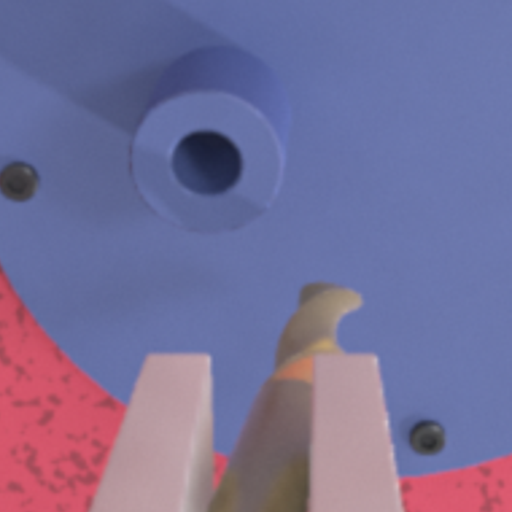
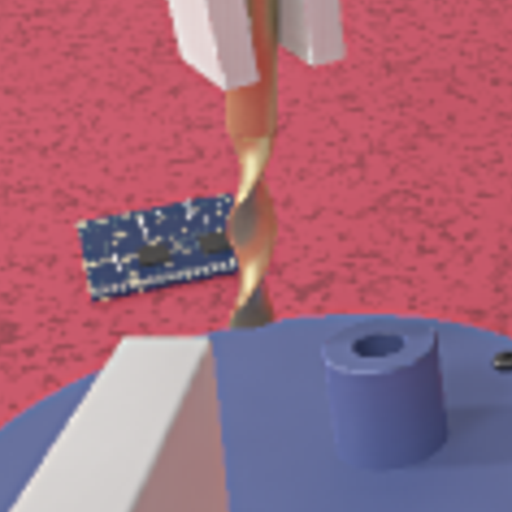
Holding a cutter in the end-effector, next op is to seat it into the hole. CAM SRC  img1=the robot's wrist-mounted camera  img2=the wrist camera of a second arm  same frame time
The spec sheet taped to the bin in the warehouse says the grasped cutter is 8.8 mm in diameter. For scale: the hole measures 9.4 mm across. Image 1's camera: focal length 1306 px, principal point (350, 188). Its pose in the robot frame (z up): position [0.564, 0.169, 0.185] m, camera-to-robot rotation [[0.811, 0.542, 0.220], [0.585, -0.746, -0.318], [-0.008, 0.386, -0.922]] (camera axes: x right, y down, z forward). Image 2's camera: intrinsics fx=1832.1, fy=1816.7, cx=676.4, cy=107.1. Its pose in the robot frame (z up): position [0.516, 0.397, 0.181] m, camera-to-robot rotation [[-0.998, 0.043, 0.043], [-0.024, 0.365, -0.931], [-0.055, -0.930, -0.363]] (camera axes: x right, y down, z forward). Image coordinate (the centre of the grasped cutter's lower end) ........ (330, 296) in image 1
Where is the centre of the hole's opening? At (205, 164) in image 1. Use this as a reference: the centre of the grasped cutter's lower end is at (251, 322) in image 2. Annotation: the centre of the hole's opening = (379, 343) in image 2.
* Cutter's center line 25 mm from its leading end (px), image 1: (308, 362)
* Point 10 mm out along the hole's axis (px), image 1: (197, 193)
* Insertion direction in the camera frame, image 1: [0.01, -0.39, 0.92]
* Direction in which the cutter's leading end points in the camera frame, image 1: [0.09, -0.23, 0.97]
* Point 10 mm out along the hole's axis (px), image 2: (373, 294)
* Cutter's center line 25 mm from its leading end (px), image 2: (252, 205)
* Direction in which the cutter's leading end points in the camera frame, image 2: [-0.10, 0.89, 0.44]
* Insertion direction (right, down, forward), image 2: [0.06, 0.93, 0.36]
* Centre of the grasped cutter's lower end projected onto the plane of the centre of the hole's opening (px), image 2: (253, 334)
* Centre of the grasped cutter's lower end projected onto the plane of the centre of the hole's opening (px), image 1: (331, 288)

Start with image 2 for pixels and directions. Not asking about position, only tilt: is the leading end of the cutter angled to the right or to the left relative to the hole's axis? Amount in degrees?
8 deg left

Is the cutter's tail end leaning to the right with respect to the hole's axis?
Yes

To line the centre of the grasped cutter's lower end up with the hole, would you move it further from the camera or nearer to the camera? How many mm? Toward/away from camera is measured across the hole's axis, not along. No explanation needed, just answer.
12 mm nearer

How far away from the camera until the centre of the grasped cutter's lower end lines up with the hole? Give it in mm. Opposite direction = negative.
-12

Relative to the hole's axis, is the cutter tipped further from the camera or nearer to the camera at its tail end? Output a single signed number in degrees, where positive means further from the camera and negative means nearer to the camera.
-7
